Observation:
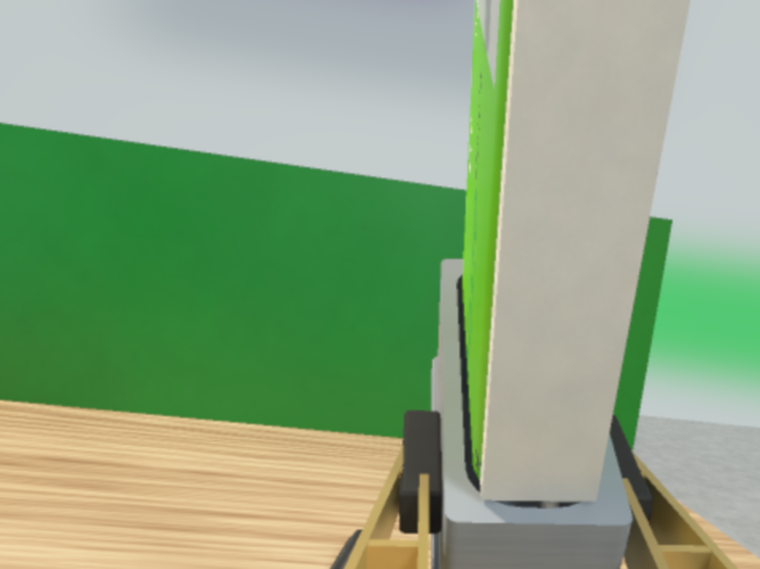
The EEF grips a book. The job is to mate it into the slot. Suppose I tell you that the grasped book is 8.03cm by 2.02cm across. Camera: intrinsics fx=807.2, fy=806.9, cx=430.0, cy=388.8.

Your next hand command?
It's lined up and straight, so push it straight in.

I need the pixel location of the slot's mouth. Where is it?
(516, 362)

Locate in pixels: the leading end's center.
(517, 359)

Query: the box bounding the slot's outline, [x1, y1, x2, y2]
[457, 266, 599, 507]

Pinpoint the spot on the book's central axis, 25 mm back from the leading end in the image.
(528, 244)

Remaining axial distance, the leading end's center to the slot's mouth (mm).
0.9 mm

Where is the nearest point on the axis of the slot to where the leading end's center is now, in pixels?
(516, 358)

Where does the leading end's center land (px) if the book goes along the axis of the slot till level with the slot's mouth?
(517, 362)
